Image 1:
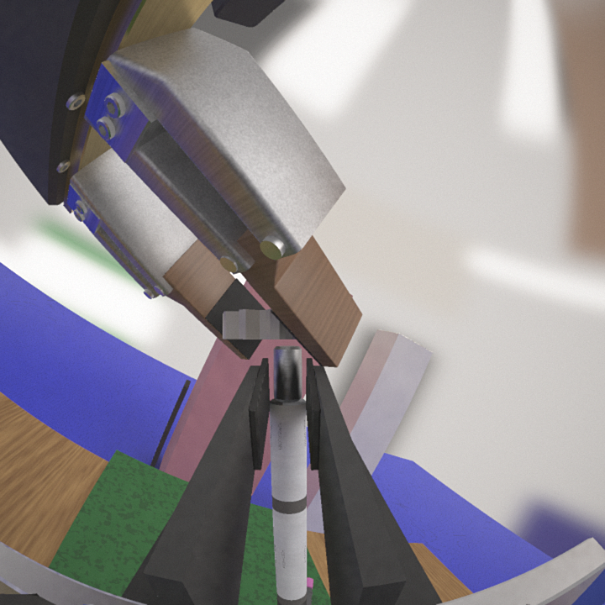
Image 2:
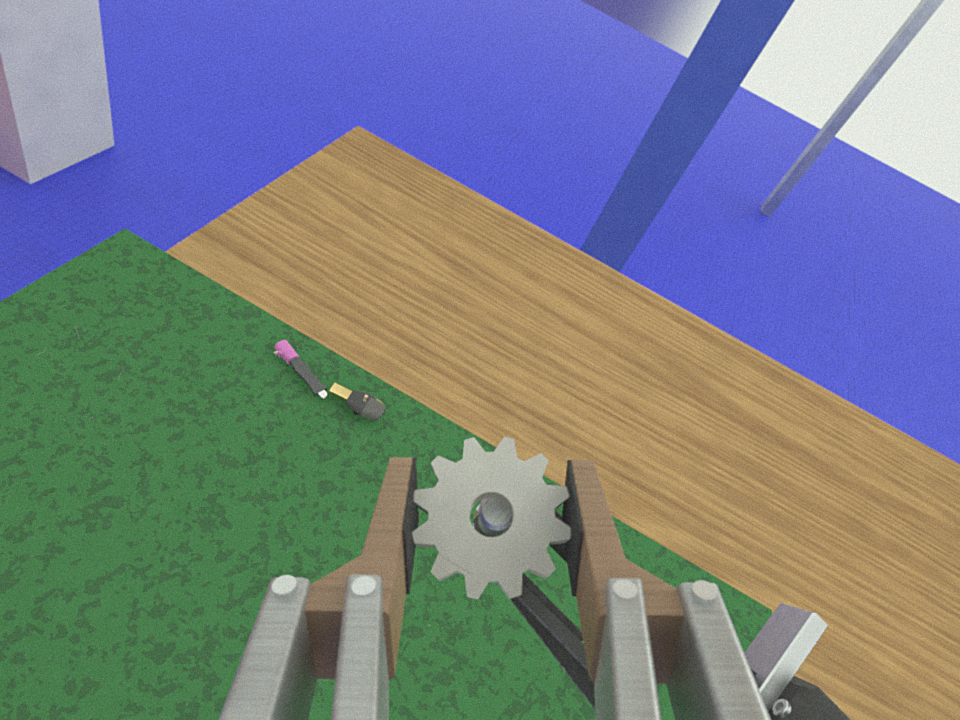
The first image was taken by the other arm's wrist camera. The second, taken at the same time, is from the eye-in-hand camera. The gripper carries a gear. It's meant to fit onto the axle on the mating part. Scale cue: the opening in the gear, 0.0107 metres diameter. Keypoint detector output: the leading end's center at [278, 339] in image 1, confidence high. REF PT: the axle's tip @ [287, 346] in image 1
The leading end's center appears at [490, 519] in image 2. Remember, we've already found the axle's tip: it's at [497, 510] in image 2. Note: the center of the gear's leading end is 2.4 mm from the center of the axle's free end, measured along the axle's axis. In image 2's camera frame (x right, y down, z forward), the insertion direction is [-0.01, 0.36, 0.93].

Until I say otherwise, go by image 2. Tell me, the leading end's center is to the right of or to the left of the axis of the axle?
Left

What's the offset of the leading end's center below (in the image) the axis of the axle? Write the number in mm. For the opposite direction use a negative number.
+2

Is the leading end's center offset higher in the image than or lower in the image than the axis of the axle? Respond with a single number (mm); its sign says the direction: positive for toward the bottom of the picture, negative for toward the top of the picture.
+2
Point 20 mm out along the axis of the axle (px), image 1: [287, 288]
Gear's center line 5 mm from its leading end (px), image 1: [278, 324]
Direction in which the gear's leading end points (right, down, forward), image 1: [0.00, 0.99, -0.11]
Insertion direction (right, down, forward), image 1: [0.00, 0.99, -0.11]
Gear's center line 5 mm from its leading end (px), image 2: [491, 516]
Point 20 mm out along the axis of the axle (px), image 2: [500, 497]
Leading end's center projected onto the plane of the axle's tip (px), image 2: [490, 520]
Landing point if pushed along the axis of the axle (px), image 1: [278, 346]

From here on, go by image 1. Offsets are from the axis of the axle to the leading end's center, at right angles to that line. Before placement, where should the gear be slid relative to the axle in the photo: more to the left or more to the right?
It should be slid more to the right.

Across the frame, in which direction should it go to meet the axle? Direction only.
right
